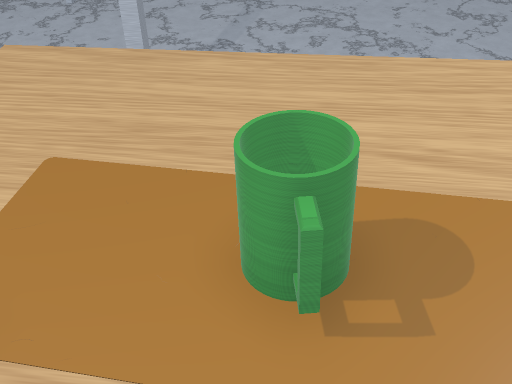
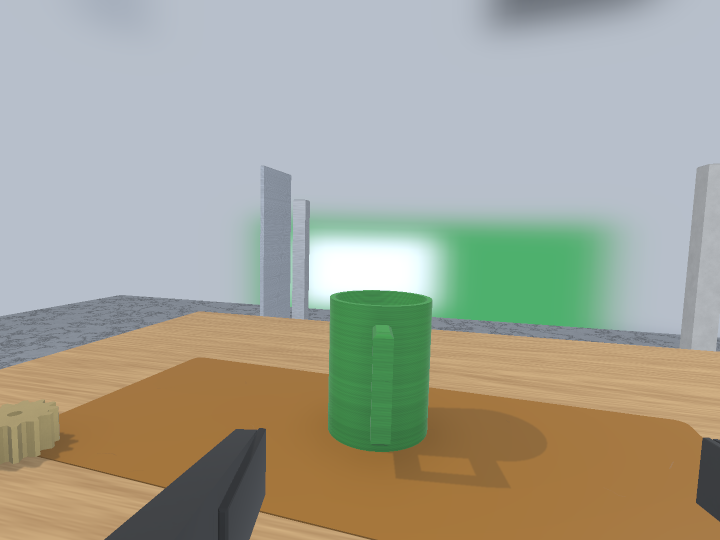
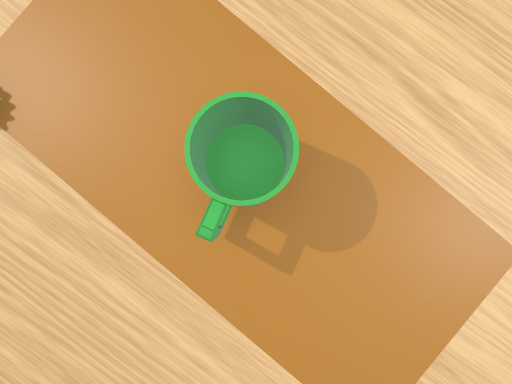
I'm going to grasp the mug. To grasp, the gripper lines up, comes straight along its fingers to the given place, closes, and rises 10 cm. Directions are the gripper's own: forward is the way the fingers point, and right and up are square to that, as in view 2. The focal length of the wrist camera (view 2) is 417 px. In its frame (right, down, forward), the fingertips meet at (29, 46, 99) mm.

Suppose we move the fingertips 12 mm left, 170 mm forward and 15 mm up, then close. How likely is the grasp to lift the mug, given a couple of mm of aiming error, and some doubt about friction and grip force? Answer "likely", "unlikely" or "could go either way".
unlikely
